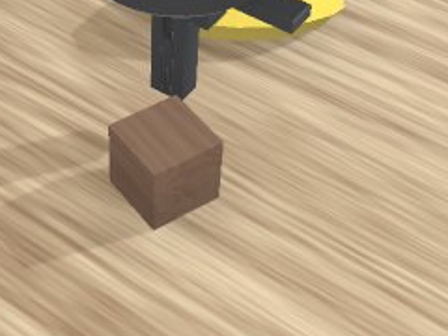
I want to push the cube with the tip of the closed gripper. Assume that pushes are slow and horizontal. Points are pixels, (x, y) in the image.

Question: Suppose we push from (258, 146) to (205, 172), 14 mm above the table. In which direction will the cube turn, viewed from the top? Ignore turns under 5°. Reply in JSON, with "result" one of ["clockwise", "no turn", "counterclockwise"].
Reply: {"result": "clockwise"}

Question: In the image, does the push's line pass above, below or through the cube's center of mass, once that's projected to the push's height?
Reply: Below it

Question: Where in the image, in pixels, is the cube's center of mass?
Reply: (164, 161)

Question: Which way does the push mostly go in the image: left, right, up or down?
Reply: left
